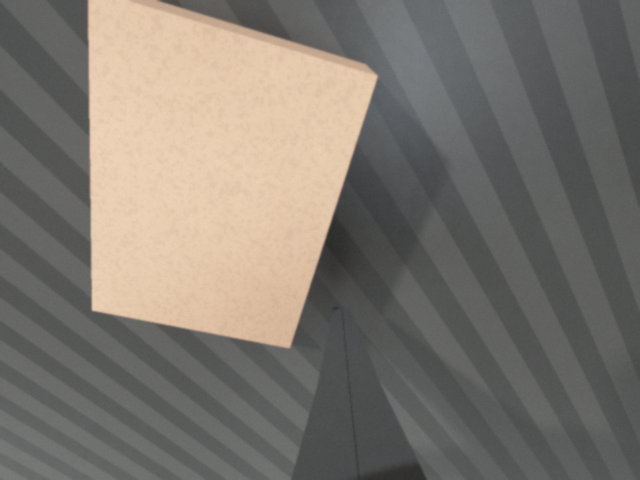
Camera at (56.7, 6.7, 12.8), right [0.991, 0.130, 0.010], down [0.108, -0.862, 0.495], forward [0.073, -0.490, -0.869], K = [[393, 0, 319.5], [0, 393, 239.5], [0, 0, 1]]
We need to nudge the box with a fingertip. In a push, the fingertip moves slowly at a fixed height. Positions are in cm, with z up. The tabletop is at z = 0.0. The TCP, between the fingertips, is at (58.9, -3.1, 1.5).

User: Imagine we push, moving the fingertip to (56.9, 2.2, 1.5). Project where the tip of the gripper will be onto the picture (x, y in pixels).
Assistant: (303, 184)

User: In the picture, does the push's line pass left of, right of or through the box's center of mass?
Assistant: Right of it

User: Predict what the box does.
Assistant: It slides, and turns counterclockwise by about 15° (seen from above).

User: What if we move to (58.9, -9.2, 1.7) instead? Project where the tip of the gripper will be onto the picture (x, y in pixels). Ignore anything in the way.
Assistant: (319, 427)
